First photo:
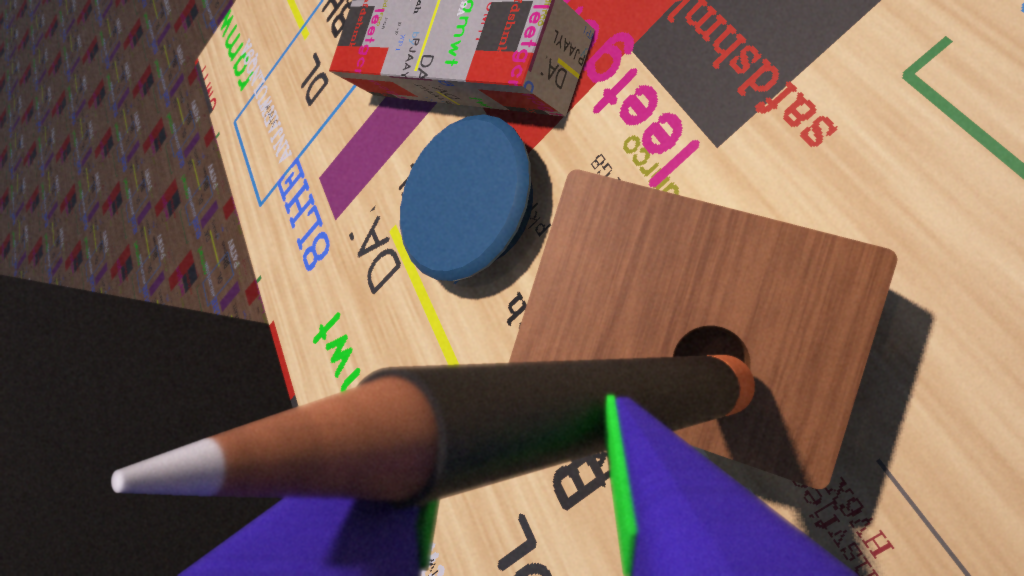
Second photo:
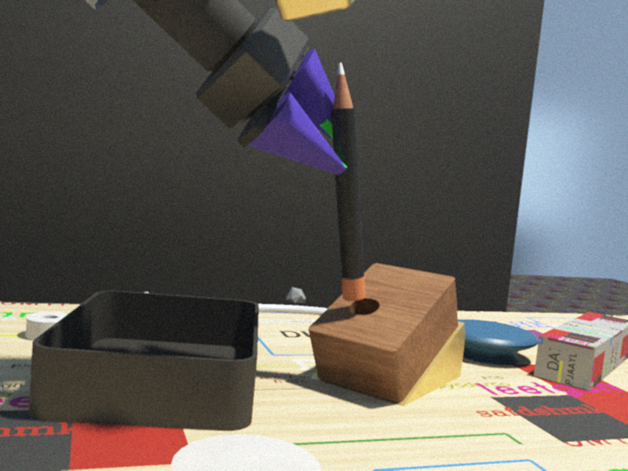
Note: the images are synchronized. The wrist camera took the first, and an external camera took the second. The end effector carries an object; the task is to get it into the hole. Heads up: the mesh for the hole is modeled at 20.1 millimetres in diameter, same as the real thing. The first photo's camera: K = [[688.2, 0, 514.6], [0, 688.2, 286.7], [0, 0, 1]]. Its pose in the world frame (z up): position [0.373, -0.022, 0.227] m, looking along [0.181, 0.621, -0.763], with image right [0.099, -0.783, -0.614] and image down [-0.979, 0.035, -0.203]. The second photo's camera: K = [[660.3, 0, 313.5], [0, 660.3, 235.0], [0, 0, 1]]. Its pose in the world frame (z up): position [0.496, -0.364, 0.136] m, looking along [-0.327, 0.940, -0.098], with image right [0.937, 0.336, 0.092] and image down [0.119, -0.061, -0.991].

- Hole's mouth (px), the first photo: (710, 363)
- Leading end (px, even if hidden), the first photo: (725, 384)
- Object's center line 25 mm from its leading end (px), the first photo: (692, 389)
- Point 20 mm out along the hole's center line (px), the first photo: (713, 364)
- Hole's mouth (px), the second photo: (364, 306)
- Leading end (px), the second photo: (354, 298)
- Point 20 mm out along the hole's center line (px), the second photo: (360, 280)
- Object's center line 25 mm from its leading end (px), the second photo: (351, 260)
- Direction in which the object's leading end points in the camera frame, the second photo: [0.07, 0.99, 0.14]
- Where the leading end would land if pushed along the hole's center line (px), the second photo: (355, 309)
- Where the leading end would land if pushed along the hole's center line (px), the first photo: (723, 383)
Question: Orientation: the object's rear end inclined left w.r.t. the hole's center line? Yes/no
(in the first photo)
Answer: Yes
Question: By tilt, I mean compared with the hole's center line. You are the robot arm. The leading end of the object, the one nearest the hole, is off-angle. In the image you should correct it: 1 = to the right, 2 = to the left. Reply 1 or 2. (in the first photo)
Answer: 2
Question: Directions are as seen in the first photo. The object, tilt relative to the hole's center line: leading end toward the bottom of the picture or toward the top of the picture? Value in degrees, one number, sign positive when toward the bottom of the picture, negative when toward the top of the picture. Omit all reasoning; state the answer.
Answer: 0
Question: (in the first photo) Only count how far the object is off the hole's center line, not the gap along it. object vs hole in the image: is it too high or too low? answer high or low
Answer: low
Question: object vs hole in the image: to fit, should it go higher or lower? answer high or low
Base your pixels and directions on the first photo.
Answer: high
